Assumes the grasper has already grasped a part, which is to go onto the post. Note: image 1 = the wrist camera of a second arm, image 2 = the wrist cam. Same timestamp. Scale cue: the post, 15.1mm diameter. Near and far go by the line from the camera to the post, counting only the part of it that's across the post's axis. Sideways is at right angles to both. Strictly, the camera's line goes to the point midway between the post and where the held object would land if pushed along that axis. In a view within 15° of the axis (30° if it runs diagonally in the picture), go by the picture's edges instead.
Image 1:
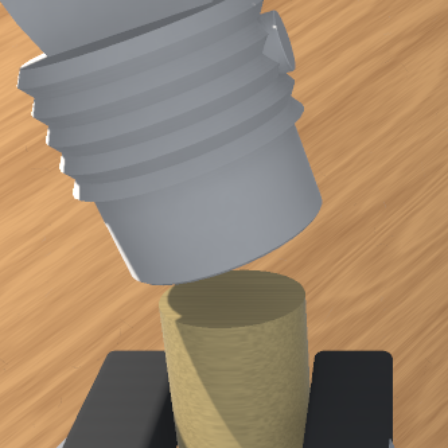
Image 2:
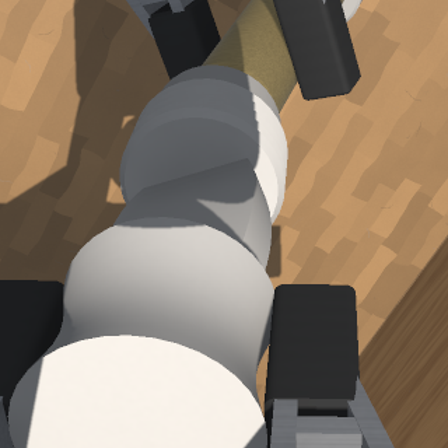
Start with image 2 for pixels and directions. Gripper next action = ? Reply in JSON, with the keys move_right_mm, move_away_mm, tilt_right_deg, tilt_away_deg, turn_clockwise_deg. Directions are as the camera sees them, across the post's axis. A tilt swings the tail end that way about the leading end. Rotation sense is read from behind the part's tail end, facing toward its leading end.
{"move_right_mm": 0.0, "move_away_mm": 0.0, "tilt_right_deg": -8, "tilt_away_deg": 15, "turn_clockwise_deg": 0}
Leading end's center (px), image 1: (227, 234)
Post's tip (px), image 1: (233, 296)
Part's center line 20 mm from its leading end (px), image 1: (141, 36)
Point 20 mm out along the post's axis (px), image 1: (215, 102)
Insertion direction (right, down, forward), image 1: [0.00, 0.89, 0.45]
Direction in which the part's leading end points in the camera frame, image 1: [0.29, 0.83, 0.48]
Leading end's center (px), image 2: (217, 125)
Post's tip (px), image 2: (231, 103)
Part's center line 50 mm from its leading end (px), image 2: (171, 310)
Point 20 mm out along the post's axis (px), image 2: (186, 172)
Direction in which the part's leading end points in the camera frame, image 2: [-0.01, -0.56, 0.83]
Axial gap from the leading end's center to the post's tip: 6.9 mm
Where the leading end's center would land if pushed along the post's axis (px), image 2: (231, 103)
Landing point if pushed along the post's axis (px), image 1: (233, 296)
